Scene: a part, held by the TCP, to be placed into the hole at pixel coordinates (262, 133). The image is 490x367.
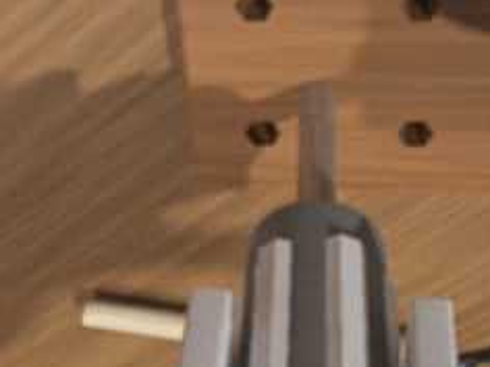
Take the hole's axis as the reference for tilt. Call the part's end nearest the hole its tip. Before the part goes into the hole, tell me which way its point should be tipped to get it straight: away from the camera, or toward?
Toward
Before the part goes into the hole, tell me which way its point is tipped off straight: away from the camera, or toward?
Away
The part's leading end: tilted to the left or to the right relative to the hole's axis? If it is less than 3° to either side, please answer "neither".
neither
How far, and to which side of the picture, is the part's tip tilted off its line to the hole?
1.7° to the left
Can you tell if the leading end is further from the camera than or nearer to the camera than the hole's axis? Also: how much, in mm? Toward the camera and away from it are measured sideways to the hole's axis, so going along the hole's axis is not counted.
nearer, 8.4 mm
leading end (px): [316, 95]
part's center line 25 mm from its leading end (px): [316, 200]
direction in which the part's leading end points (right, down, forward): [0.00, -0.59, 0.81]
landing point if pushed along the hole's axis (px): [317, 93]
